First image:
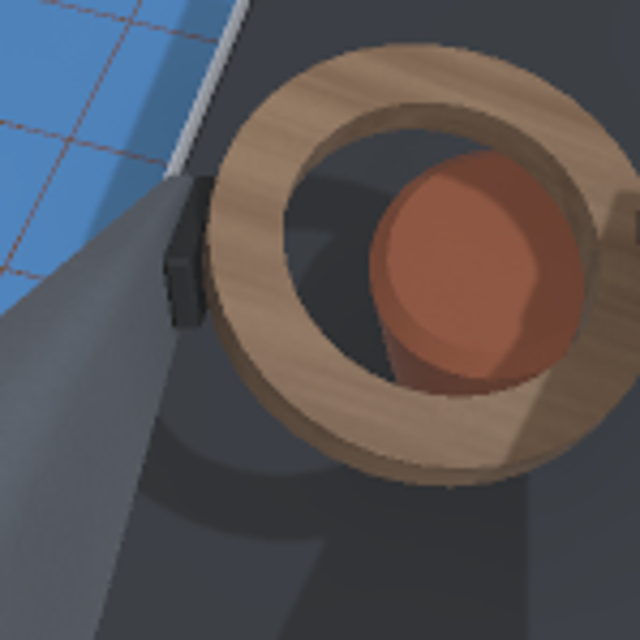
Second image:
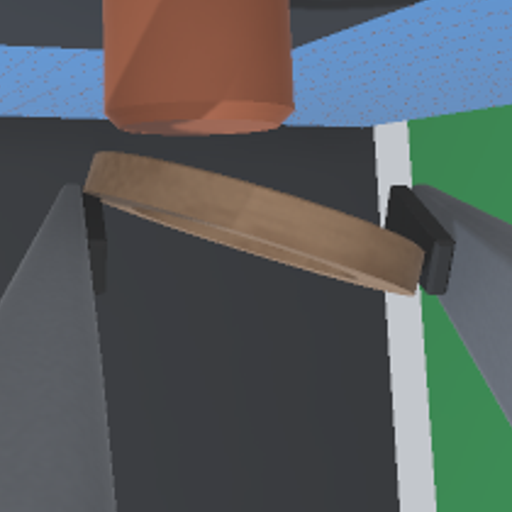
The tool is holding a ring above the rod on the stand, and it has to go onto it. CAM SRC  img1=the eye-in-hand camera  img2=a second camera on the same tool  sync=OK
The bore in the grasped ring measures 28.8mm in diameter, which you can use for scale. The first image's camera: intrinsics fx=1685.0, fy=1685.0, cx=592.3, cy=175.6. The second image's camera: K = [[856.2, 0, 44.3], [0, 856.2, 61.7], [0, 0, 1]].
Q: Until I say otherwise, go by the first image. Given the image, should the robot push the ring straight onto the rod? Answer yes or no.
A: No. Swing the ring's back end 18 degrees left and 4 degrees away from the camera, pivoting on its leading end. Move the ring 6 mm right and 6 mm away from the camera. Then push it straight on.
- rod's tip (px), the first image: (496, 250)
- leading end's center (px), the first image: (433, 267)
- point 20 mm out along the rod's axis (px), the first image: (485, 146)
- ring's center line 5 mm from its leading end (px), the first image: (446, 244)
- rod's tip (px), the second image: (198, 127)
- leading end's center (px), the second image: (250, 202)
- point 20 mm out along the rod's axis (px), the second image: (202, 278)
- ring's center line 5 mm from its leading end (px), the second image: (240, 241)
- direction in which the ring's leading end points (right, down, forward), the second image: [0.31, -0.93, 0.18]
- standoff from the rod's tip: 10 mm
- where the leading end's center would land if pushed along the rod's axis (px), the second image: (247, 122)
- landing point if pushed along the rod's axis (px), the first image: (441, 315)

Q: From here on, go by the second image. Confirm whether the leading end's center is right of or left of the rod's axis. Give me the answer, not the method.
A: right

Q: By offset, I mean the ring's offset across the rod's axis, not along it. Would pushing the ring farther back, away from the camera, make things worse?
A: No
